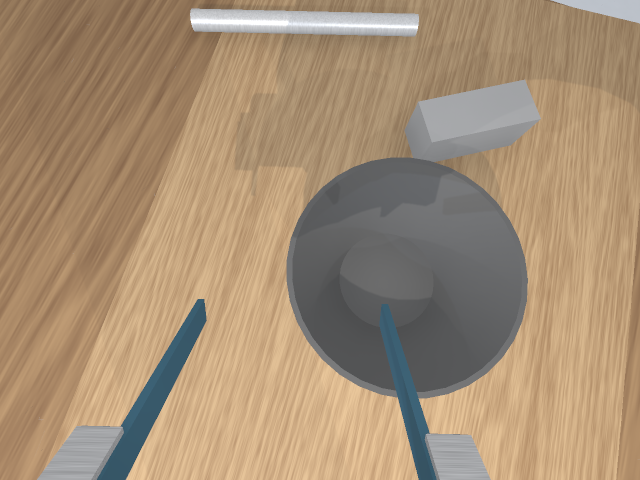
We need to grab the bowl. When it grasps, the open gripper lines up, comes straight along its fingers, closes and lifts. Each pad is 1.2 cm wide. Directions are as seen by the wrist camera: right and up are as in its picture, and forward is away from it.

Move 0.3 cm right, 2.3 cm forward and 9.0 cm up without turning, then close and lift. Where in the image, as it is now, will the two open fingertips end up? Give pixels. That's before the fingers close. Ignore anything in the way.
(224, 139) and (377, 143)

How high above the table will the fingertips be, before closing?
9.6 cm

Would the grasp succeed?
No.

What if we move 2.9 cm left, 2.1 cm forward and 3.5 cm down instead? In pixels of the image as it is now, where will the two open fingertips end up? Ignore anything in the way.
(166, 366) and (321, 369)

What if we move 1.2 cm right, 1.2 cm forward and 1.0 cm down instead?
(237, 324) and (399, 328)
